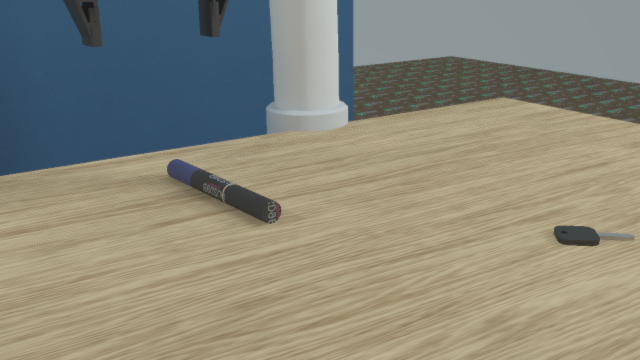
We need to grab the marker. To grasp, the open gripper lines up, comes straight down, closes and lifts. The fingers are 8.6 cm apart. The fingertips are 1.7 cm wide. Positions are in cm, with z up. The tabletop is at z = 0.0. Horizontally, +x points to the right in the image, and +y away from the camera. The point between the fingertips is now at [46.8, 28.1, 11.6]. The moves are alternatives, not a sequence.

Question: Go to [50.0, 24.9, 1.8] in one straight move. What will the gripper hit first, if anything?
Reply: Nothing

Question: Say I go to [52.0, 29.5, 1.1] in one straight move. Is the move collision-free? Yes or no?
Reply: Yes

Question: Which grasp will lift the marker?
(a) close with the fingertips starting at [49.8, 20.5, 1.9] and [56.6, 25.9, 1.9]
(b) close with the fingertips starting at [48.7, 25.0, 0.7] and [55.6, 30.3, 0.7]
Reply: (b)
